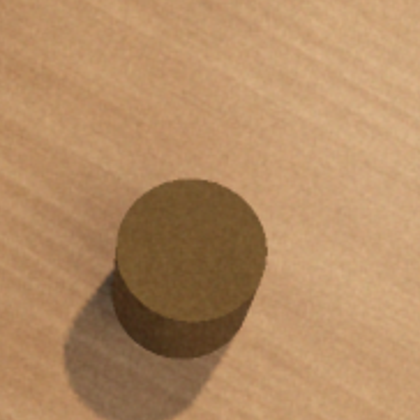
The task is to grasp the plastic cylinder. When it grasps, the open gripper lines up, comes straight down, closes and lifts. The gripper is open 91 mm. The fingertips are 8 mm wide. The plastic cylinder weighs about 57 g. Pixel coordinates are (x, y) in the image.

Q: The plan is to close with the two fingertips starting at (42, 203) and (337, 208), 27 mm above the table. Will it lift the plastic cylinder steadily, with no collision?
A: No.
